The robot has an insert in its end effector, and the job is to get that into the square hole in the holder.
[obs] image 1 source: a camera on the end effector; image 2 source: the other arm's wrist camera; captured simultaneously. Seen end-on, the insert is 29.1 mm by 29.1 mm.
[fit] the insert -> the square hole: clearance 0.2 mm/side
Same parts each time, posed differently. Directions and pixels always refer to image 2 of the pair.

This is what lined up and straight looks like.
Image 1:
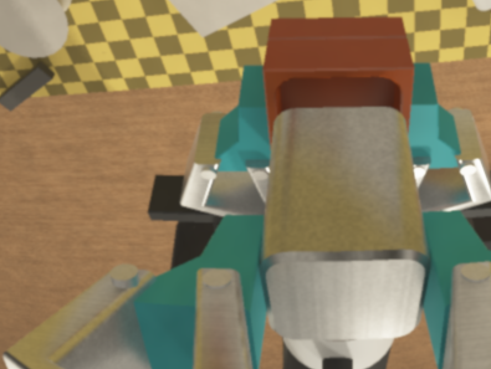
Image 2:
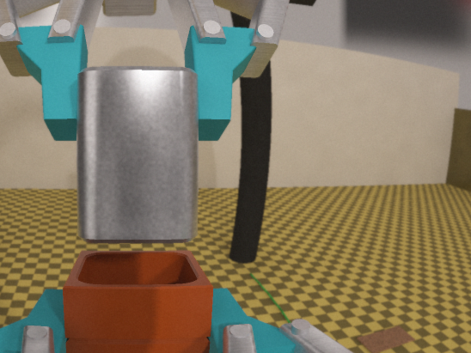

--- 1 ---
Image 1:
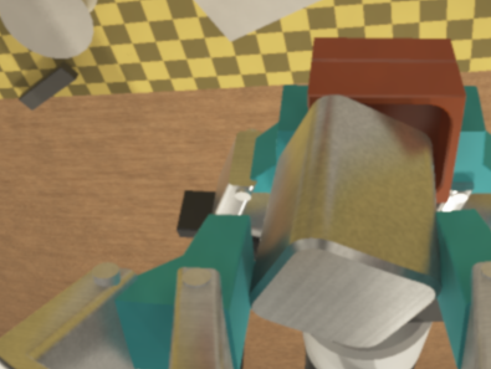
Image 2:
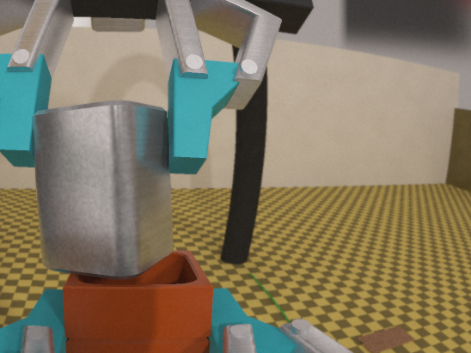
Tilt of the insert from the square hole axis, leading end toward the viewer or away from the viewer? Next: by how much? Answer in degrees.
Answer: 0 degrees
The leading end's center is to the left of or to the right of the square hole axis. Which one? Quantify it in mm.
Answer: 7.2 mm left
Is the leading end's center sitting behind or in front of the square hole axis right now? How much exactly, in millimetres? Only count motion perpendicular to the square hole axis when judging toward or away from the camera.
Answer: 1.5 mm behind
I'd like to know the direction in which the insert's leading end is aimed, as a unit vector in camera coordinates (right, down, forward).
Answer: [0.05, 1.00, 0.05]

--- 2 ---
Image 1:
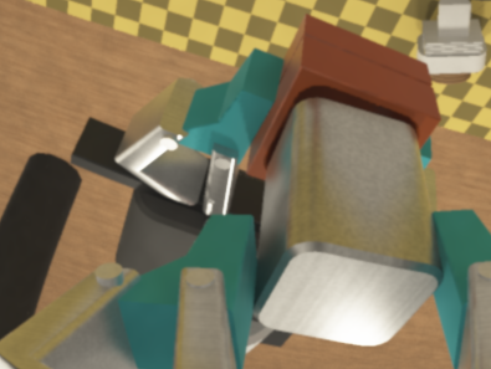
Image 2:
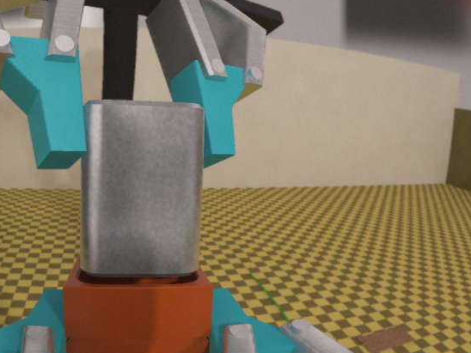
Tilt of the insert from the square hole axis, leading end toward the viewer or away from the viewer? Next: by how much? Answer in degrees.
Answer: 1 degree away
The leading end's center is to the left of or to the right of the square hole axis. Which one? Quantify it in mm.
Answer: 0.0 mm
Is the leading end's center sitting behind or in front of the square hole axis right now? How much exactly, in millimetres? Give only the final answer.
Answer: 0.1 mm in front
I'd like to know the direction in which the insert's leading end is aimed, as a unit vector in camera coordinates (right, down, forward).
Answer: [-0.02, 1.00, 0.06]

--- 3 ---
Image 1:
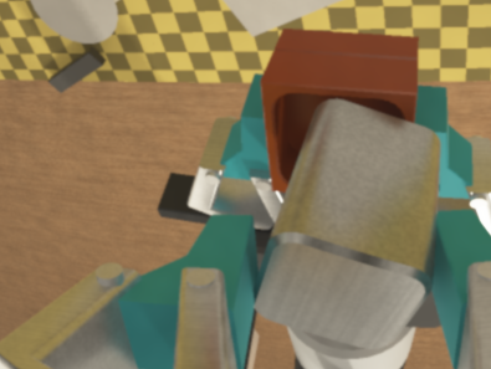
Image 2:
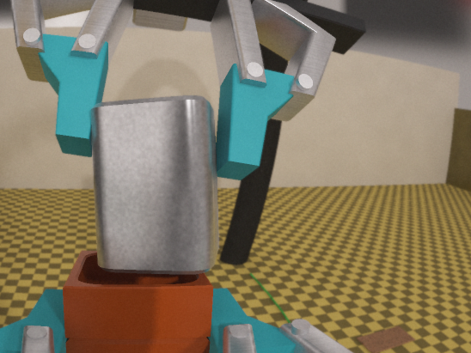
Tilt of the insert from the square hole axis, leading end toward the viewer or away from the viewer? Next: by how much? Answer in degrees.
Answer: 1 degree toward
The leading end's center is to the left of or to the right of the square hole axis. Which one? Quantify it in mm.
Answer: 6.8 mm right
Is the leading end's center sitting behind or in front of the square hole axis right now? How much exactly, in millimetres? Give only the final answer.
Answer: 0.2 mm in front
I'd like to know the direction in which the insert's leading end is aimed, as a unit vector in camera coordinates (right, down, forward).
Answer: [0.04, 1.00, 0.02]
